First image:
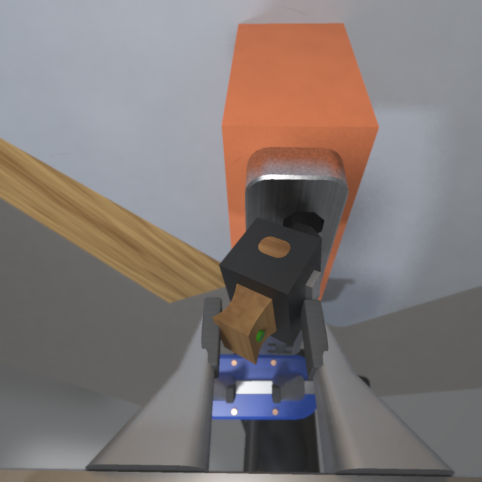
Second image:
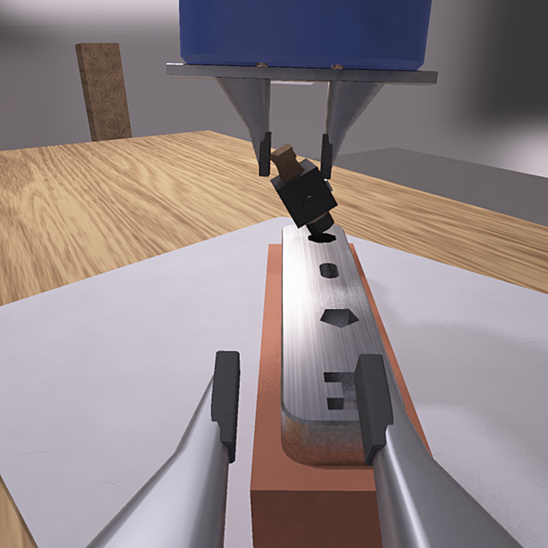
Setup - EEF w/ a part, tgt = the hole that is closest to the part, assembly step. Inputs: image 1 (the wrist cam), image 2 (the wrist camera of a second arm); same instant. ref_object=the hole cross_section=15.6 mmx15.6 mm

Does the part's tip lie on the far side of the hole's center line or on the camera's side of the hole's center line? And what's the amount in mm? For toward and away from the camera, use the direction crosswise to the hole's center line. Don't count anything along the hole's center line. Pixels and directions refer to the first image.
Far side, 0.1 mm

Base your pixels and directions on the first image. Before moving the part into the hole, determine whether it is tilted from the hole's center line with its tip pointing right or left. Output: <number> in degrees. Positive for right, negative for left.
29
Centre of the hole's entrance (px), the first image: (302, 225)
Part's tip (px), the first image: (304, 237)
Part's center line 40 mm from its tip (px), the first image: (248, 321)
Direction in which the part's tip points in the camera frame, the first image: [0.54, -0.67, 0.51]
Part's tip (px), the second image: (322, 228)
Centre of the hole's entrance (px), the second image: (321, 237)
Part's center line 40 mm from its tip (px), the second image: (286, 164)
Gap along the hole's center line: 5.8 mm
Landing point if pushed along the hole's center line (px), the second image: (322, 237)
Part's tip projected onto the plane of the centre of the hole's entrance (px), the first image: (303, 225)

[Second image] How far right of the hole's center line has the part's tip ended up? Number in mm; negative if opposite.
0.2
